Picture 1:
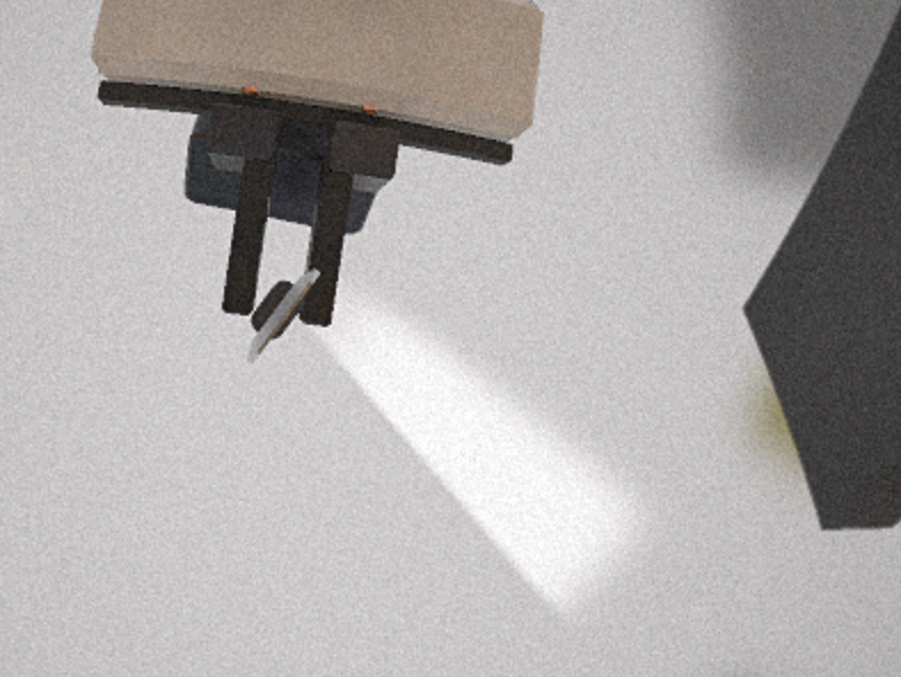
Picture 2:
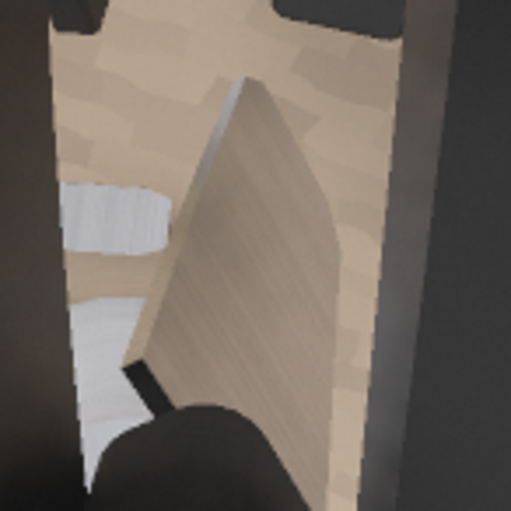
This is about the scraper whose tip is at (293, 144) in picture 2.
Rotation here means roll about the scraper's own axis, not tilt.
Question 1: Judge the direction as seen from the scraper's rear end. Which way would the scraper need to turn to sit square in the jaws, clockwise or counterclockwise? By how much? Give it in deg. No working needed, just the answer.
29° clockwise
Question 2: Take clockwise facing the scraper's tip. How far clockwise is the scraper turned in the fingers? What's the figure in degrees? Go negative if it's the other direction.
29
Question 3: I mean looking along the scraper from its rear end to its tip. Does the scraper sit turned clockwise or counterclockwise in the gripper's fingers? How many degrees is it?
29° counterclockwise
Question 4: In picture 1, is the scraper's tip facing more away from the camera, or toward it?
Toward
